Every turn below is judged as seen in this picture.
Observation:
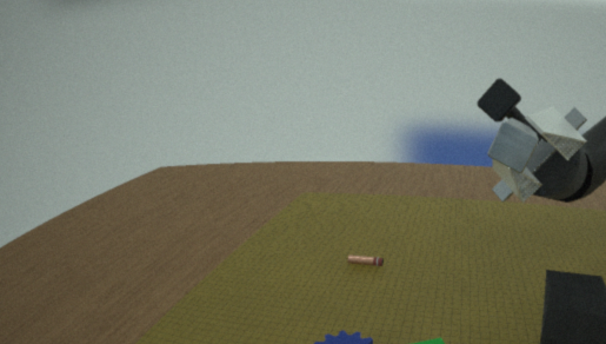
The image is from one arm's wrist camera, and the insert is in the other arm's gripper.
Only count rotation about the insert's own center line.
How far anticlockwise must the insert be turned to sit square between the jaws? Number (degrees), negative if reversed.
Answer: -17
